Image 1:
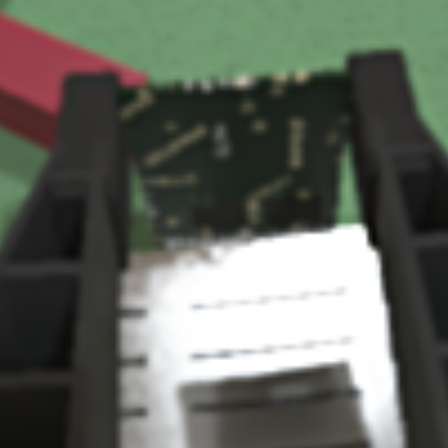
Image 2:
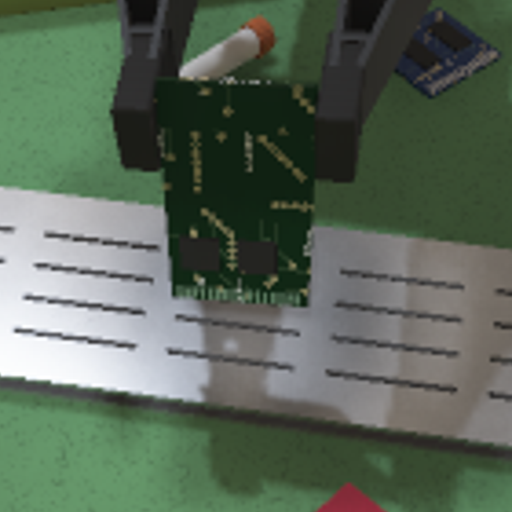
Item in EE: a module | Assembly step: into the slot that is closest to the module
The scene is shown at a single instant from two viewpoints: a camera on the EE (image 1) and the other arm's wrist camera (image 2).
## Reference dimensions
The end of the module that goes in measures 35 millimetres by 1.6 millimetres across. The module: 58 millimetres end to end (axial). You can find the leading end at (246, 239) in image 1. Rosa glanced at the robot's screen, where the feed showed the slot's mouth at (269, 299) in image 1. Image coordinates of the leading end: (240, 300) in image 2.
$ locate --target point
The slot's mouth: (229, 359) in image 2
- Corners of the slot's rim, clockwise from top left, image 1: (187, 304), (351, 286), (352, 293), (187, 311)
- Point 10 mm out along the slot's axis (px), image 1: (264, 275)
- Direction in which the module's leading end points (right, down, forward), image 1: [0.05, 0.63, 0.78]
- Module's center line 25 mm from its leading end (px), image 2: (238, 216)
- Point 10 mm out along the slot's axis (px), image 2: (230, 335)
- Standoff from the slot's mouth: 24.3 mm
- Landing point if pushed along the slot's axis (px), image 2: (237, 360)
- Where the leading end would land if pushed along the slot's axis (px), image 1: (259, 300)
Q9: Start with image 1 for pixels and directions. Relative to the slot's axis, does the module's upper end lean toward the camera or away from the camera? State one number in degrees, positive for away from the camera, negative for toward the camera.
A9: -10.4
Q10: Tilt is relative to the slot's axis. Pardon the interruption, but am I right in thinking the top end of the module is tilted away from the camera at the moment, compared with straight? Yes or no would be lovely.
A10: No
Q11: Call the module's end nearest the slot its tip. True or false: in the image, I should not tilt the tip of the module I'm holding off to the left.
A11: True
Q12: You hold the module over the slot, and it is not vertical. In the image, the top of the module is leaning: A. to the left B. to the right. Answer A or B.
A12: B
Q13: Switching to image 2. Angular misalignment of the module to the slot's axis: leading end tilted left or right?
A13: Right
